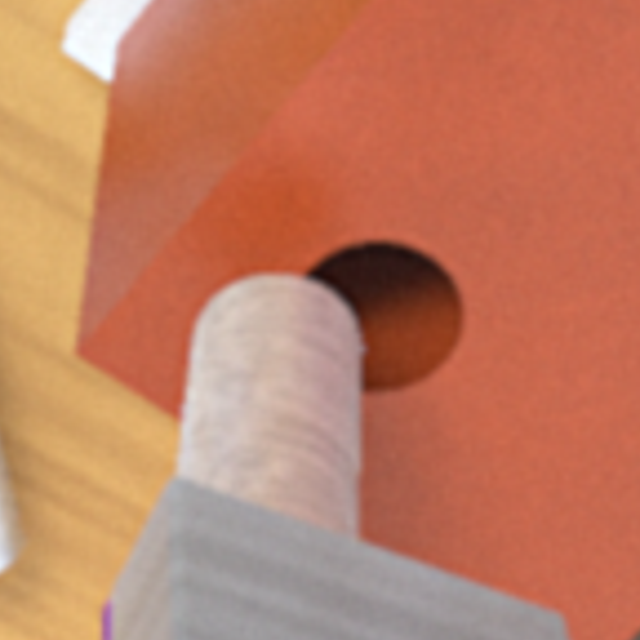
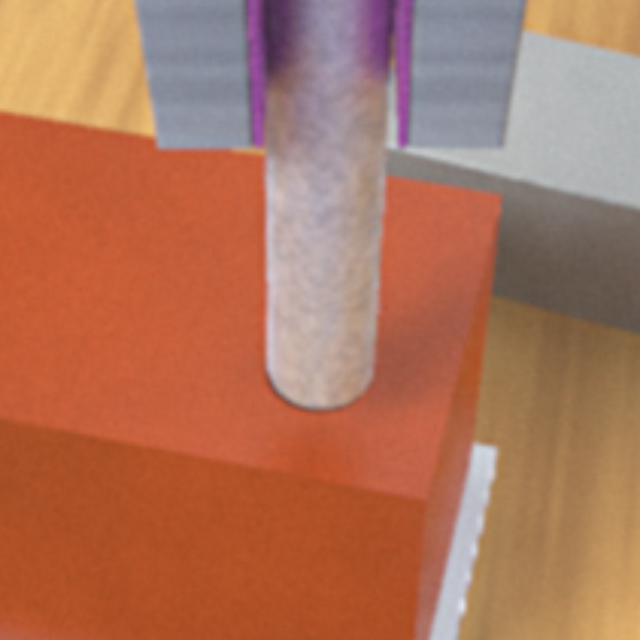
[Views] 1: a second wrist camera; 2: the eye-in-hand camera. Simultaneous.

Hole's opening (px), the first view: (376, 318)
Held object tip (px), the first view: (277, 348)
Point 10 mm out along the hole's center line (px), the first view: (382, 415)
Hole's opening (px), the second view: (319, 369)
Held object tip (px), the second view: (321, 366)
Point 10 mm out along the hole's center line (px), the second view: (319, 291)
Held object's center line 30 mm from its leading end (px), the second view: (327, 95)
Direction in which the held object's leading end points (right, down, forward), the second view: [-0.02, 0.60, 0.80]
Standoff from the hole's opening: 7 mm
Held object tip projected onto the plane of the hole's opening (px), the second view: (320, 421)
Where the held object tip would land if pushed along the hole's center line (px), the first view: (277, 281)

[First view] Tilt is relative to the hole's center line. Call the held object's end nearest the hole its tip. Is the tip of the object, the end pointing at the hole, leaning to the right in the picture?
Yes

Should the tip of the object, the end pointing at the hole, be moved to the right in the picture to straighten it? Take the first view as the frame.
No

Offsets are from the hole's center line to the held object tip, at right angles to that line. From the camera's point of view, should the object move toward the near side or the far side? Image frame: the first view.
Toward the far side.

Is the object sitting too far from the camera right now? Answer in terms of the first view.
No

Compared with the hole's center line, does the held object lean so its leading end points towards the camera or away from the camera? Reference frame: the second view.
Away

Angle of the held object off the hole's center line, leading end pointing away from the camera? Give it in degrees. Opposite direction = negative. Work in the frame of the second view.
1.9
